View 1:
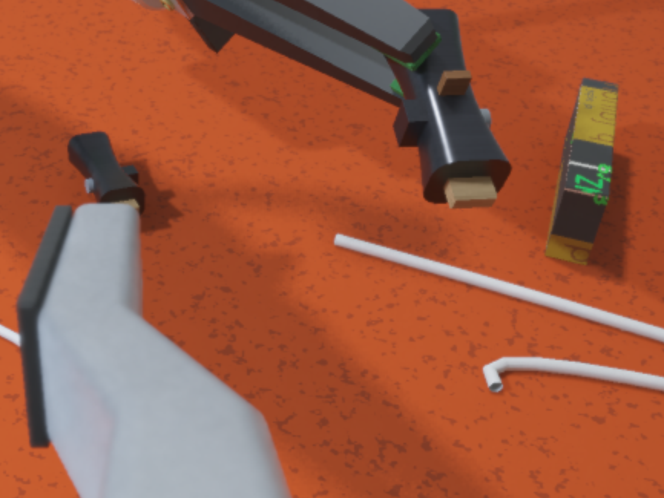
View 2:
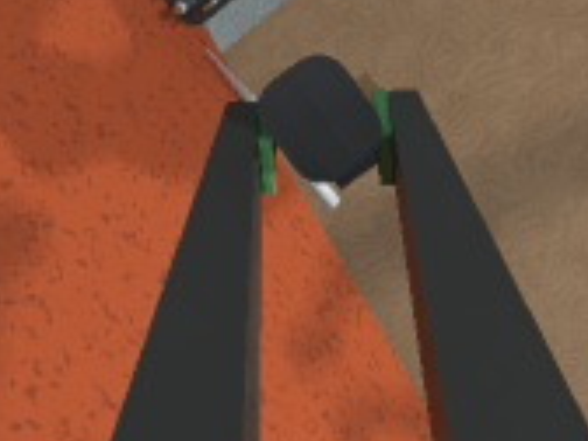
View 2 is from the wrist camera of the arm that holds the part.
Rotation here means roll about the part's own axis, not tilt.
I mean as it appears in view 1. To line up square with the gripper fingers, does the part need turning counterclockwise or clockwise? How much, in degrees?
counterclockwise, 31.6°

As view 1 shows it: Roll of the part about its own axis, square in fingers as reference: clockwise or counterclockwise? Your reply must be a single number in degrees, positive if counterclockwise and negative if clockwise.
-31.6

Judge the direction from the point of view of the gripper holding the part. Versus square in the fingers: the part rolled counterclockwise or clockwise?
counterclockwise

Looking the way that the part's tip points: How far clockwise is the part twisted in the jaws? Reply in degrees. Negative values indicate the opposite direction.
-31.6
